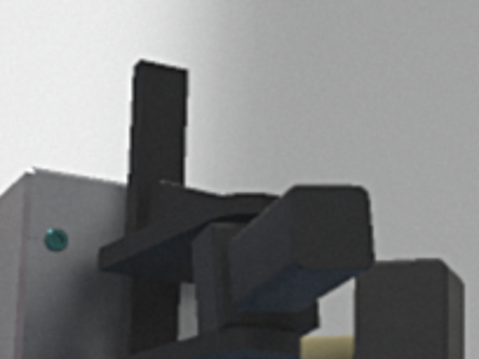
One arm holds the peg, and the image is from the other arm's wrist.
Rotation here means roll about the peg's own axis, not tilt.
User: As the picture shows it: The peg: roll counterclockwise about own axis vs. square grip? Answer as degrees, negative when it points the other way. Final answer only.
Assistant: 5.9
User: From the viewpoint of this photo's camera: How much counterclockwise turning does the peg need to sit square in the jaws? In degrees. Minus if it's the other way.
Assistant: -5.9
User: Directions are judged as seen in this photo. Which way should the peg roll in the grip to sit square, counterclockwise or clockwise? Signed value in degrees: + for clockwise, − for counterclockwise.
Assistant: 5.9
